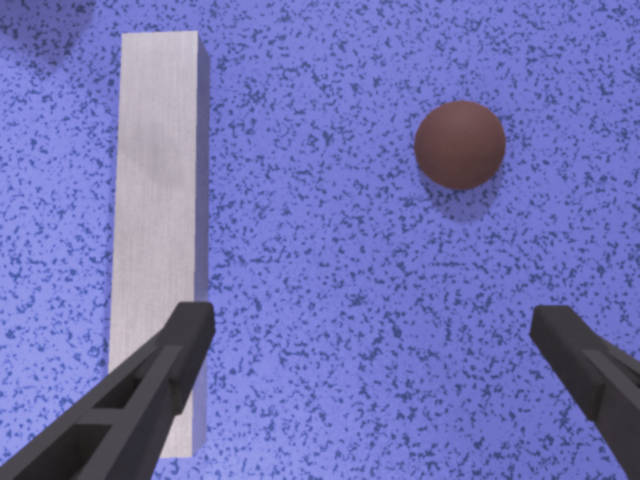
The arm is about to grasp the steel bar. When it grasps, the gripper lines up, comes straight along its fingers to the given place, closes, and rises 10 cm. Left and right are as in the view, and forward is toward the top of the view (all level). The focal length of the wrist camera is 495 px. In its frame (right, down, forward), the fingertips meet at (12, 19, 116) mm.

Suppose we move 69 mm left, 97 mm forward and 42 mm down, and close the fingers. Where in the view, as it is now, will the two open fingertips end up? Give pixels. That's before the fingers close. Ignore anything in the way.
(59, 42) and (267, 42)

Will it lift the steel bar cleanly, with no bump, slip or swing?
No.
